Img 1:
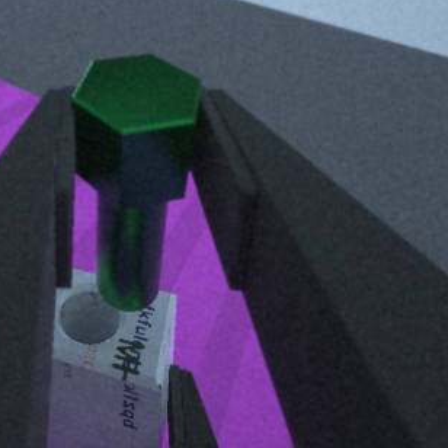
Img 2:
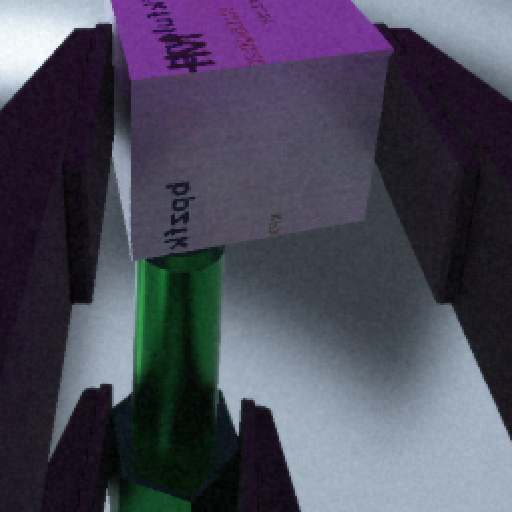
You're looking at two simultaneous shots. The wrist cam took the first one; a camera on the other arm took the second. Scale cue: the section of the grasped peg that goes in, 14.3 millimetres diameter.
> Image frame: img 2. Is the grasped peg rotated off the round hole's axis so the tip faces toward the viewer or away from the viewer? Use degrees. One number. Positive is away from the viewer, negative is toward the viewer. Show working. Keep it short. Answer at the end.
Tip at (181, 233)
50 mm back along its center line: (171, 493)
If it were straight, that would be at (174, 427)
The difference has a component of 69.6 px toward the viewer
At about 6.29 px/mm, that's 69.6 / 6.29 = 11.1 mm
Its tail end leans asin(11.1 / 50) = 13° that way, so its tip points away from the viewer
Final answer: +13

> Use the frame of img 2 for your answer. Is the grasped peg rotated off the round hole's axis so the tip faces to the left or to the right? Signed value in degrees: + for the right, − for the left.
-1

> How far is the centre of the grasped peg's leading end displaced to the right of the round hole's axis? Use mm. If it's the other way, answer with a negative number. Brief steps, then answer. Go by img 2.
Tip at (181, 233), round hole at (238, 178)
Gap along the axis ≈ 10.1 mm
Pushed straight in, it lands at (182, 184)
Its miss has a component of 54.8 px to the left
Scale that way ≈ 6.48 px/mm
Offset = 54.8 / 6.48 = 8.5 mm
Final answer: -8.5

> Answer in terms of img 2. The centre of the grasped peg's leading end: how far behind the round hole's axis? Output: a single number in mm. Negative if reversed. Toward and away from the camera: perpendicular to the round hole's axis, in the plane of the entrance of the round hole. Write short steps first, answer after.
Img 2: tip at (181, 233), round hole at (238, 178)
Img 1: tip at (127, 283), round hole at (89, 311)
Let g be the gap along the axis, d the offset away from img 2's camera, and s the offset to the right in img 2
s ≈ -8.5 mm
In img 2 it looks 9.1 mm out along the axis: 0.72 g - 0.69 d - 0.04 s = 9.1
In img 1 it looks 5.5 mm out along the axis: 0.69 g + 0.72 d - 0.02 s = 5.5
Solving: g = 10.0 mm, d = -2.2 mm
Final answer: -2.2
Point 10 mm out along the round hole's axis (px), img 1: (89, 276)
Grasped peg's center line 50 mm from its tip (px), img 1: (137, 108)
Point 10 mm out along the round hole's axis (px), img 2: (234, 226)
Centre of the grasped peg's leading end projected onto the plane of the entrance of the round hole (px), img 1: (126, 319)

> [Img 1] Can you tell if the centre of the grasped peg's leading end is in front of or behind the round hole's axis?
In front

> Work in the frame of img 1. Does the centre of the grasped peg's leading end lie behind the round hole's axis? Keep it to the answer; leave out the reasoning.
No
